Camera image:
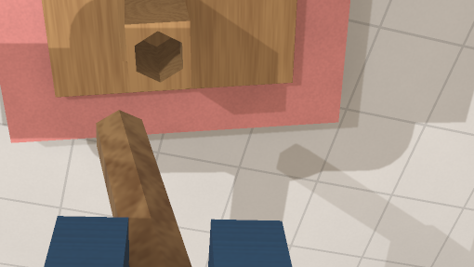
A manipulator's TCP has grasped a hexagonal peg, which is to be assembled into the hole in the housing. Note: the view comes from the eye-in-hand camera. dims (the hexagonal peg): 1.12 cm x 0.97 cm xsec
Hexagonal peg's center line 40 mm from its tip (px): (155, 261)
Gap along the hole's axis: 12.7 mm

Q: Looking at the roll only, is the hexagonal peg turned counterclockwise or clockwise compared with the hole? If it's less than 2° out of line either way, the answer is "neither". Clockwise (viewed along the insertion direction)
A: Clockwise

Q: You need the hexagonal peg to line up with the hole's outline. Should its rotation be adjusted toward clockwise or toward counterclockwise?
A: It should be adjusted toward counterclockwise.
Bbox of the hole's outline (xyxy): [134, 32, 183, 81]
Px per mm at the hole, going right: 4.6
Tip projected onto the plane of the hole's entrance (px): (119, 105)
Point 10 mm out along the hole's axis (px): (161, 75)

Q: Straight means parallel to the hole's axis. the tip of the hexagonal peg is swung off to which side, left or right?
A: left

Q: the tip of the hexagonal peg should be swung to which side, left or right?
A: right
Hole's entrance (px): (159, 57)
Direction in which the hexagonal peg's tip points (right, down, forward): [-0.21, -0.59, 0.78]

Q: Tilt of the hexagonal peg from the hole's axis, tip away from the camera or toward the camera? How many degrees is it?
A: Toward, 6°

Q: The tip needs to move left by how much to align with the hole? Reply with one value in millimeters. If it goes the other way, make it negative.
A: -9.3

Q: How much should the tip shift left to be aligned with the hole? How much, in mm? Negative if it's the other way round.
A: -9.3

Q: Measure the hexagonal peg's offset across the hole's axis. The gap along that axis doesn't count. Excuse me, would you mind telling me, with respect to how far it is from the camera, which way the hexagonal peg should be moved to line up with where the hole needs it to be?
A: Nearer the camera

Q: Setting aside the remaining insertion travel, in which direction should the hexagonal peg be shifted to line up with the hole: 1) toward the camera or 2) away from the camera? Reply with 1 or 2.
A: 1
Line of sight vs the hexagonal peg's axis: 34°
